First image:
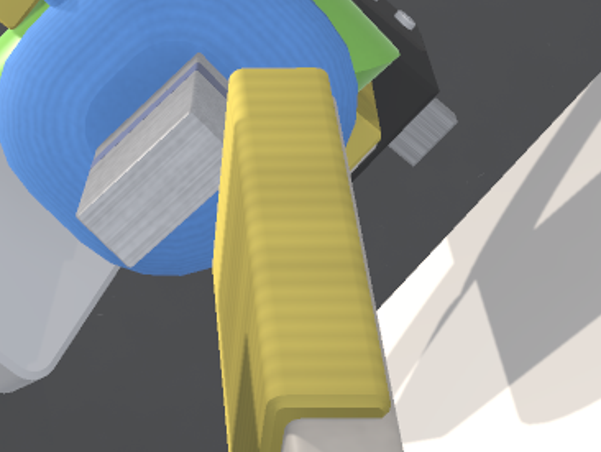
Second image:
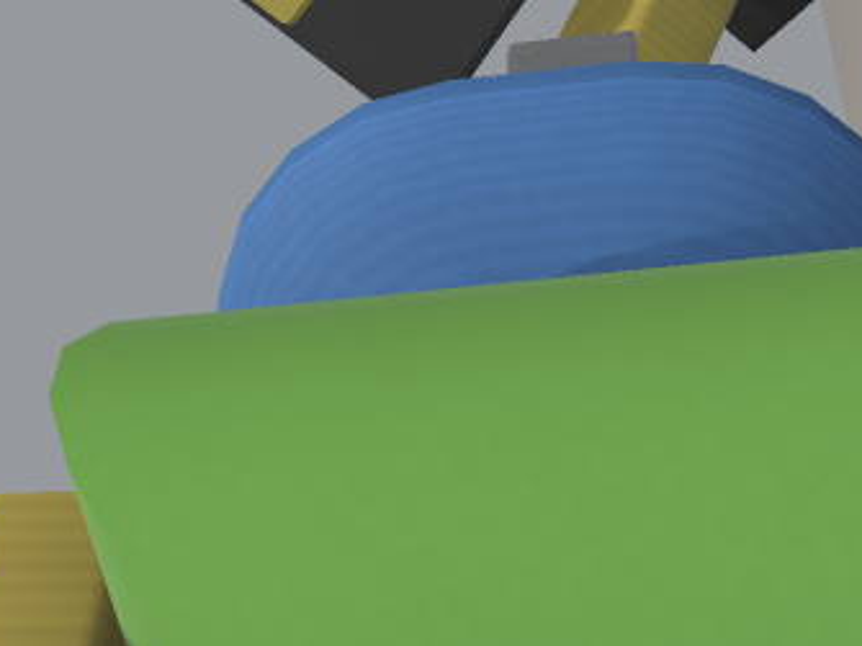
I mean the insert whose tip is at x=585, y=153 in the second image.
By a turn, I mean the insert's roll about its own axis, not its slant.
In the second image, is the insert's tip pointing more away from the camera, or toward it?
away
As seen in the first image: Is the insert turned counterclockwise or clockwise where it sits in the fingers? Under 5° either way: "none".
clockwise
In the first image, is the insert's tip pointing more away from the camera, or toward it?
toward
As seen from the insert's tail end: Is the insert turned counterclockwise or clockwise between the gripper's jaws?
counterclockwise
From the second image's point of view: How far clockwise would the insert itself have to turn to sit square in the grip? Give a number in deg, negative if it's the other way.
6.0
